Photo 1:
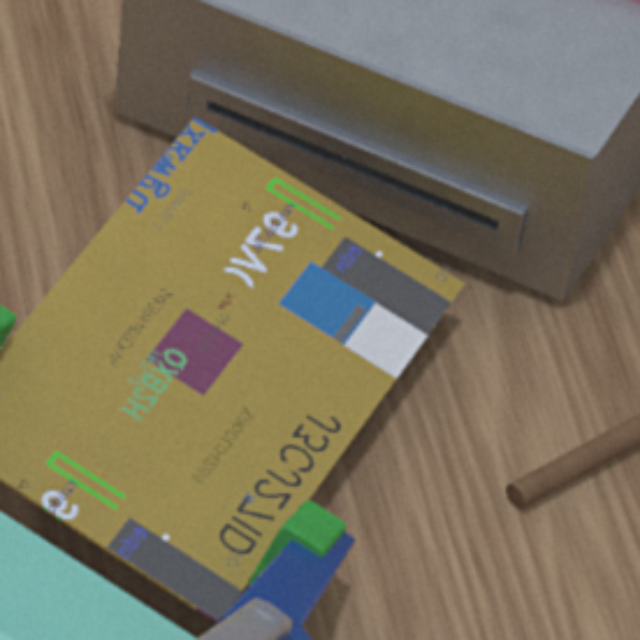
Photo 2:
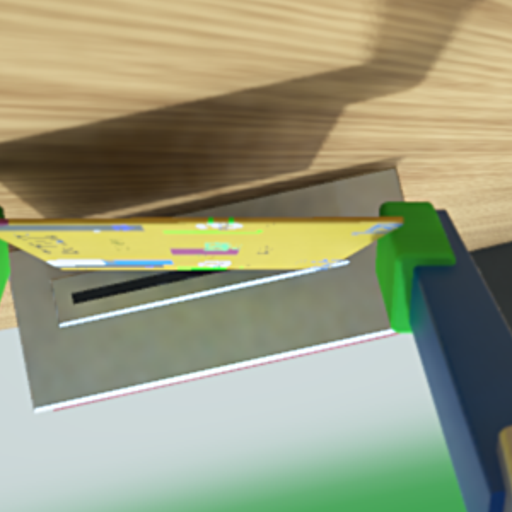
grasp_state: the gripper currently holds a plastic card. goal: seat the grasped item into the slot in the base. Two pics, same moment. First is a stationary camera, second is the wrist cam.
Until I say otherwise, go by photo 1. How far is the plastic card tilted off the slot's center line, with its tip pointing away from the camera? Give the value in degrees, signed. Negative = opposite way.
0
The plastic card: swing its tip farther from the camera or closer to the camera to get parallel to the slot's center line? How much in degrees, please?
0°
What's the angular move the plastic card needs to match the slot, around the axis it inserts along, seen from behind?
12 degrees counterclockwise
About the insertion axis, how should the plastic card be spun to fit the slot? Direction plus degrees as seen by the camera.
CCW 12°
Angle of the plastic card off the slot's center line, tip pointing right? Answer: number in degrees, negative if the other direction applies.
1
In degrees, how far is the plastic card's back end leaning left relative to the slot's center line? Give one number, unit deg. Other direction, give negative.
1
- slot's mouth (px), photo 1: (349, 164)
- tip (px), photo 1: (328, 200)
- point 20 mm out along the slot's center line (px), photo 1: (296, 235)
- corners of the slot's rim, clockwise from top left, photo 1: (207, 99), (499, 221), (497, 231), (206, 109)
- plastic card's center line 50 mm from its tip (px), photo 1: (185, 384)
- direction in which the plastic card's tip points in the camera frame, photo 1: [0.57, -0.61, 0.55]
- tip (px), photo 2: (195, 267)
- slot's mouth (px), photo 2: (199, 270)
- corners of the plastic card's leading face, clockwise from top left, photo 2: (70, 265), (320, 264), (320, 268), (70, 269)
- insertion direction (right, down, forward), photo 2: [0.01, 0.16, 0.99]
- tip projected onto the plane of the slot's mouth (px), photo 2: (196, 269)
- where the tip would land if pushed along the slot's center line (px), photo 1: (353, 167)
